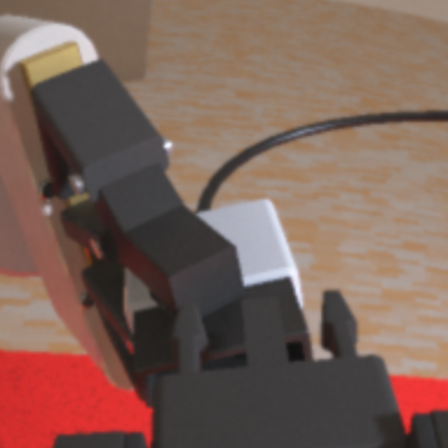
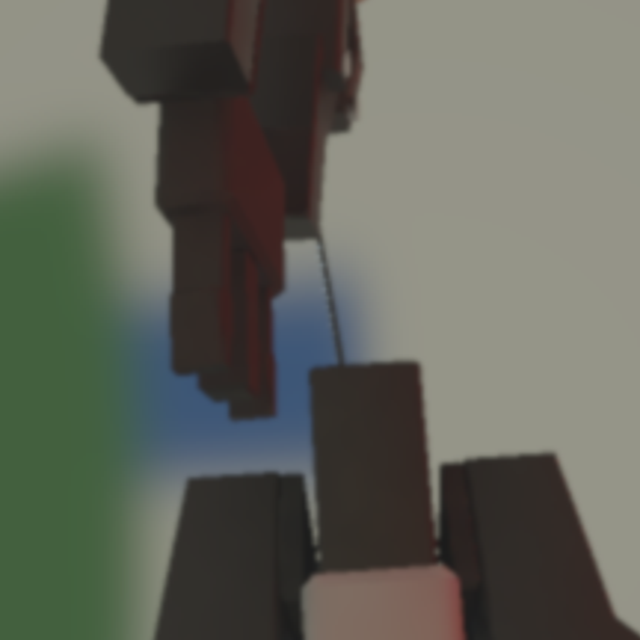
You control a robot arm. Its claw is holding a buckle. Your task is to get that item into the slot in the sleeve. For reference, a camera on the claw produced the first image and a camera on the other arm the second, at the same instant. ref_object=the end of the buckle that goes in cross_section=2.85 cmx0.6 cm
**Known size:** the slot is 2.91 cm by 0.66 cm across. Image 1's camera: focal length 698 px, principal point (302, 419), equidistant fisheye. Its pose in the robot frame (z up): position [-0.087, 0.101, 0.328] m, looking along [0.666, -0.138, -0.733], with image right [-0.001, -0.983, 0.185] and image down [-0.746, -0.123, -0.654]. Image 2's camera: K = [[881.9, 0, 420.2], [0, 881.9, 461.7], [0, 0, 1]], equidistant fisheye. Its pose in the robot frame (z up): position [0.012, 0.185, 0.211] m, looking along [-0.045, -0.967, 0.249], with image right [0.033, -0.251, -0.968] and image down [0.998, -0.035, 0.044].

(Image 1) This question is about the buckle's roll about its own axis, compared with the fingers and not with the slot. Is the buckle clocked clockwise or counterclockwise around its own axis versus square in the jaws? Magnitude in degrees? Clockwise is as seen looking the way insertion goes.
0°

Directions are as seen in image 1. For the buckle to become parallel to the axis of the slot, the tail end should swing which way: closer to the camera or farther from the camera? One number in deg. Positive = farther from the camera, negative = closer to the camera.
0

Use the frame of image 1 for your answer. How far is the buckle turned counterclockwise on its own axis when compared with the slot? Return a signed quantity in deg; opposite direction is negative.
-5

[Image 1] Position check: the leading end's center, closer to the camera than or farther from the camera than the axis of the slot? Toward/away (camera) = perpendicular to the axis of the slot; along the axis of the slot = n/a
Closer

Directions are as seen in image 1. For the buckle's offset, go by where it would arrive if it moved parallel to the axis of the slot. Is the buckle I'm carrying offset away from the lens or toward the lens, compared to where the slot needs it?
It's offset toward the lens.

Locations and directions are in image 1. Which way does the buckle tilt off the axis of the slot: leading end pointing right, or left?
Right

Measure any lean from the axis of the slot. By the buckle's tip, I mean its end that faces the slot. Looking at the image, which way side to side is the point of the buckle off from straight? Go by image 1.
Right
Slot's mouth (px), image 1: (226, 371)
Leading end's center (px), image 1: (260, 311)
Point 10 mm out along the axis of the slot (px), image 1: (233, 408)
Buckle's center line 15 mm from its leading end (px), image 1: (268, 373)
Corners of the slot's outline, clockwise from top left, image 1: (143, 376), (302, 339), (306, 366), (153, 402)
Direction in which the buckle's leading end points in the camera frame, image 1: [-0.12, -0.71, 0.70]
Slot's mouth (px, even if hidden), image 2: (368, 416)
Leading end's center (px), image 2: (229, 396)
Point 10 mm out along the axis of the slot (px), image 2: (362, 327)
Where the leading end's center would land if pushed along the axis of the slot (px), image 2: (230, 447)
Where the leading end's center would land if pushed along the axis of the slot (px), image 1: (255, 290)

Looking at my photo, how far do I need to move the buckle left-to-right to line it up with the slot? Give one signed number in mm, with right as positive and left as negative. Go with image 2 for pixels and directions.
+15.0 mm

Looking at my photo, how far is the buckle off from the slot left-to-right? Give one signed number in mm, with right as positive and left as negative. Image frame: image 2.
-15.0 mm

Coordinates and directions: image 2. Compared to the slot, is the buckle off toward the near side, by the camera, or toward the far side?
Toward the far side, 9.4 mm.

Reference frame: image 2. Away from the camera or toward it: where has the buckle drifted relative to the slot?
Away from it
